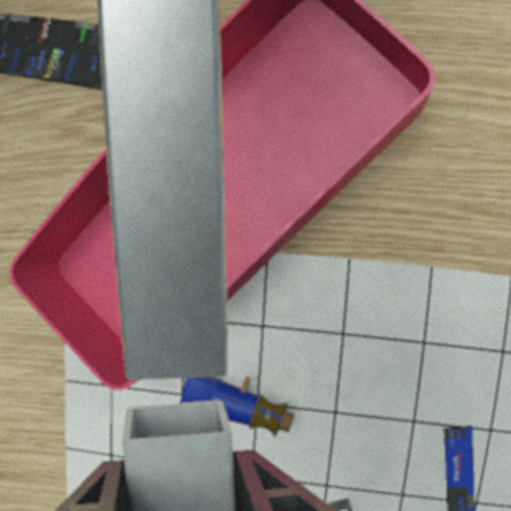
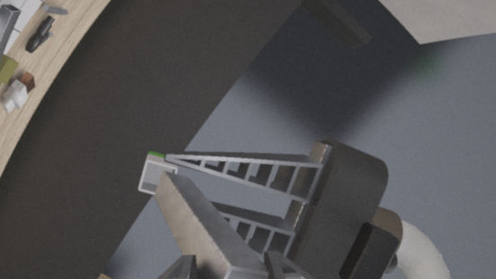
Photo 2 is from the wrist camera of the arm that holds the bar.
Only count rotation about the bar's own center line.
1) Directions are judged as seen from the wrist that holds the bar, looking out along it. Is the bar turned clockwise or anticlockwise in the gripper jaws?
Clockwise
